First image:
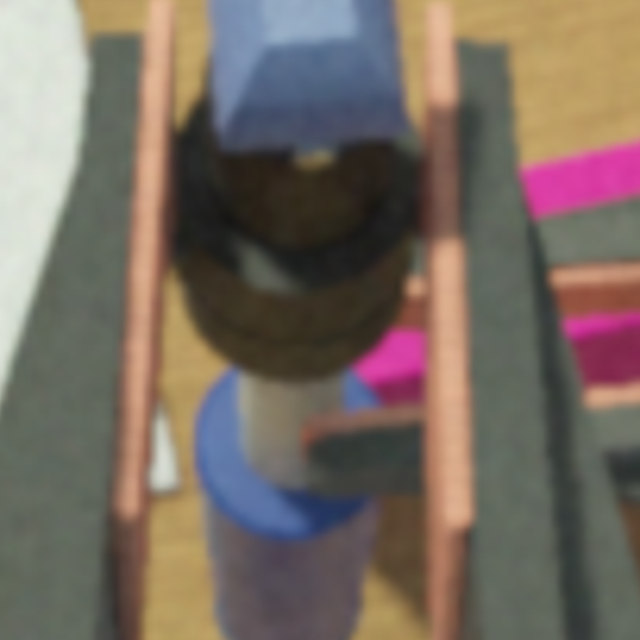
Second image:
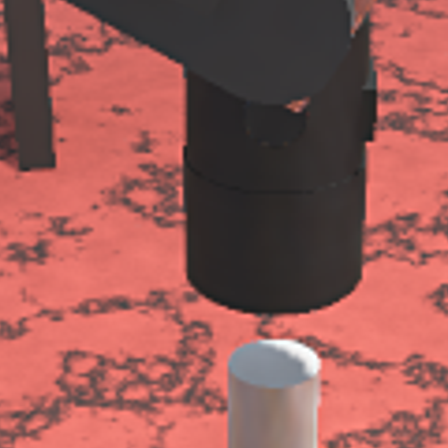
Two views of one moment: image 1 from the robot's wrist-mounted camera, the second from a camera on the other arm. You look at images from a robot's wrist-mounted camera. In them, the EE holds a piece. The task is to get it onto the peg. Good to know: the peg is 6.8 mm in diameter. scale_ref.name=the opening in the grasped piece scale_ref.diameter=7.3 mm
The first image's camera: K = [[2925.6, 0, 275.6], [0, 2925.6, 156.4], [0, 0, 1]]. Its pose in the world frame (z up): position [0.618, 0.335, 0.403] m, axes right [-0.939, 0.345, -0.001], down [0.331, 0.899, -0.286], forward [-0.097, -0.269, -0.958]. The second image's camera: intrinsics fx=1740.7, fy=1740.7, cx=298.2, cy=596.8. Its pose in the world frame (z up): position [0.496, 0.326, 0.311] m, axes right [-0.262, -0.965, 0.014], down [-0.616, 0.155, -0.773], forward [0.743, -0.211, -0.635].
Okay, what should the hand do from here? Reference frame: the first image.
It's lined up and straight, so slide it straight on.
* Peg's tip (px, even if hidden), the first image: [293, 304]
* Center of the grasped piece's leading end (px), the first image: [293, 271]
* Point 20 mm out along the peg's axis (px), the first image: [295, 206]
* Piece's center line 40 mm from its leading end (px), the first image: [305, 22]
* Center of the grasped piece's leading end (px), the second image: [273, 272]
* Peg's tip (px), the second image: [273, 363]
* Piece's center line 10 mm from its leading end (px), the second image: [275, 141]
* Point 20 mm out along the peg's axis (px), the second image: [277, 106]
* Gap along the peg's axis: 7.5 mm
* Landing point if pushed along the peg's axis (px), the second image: [272, 362]
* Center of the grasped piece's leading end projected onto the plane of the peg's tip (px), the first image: [292, 305]
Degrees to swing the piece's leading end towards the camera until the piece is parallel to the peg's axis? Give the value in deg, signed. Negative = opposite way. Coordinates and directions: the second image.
0
